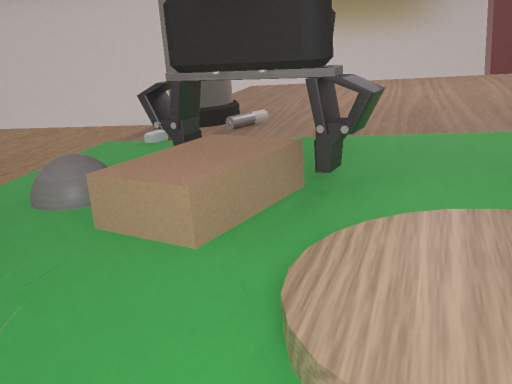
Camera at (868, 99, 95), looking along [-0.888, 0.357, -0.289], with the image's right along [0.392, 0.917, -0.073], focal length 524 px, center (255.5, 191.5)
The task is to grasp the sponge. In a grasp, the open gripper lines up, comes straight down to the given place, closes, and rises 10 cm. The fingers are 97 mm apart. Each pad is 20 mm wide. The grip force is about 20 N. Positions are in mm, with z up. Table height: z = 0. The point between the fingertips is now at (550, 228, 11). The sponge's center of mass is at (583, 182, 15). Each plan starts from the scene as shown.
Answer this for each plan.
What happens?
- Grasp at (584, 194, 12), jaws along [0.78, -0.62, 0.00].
A finger hits the sponge on the way in.
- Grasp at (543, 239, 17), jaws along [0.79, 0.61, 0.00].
The fingers miss it, and close on air.
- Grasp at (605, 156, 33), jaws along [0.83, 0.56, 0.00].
The fingers miss it, and close on air.
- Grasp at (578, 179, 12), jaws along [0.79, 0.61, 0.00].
It's held firmly, and lifts cleanly.
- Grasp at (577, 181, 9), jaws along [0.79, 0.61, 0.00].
It's held firmly, and lifts cleanly.
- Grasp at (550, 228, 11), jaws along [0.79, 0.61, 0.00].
It's held firmly, and lifts cleanly.
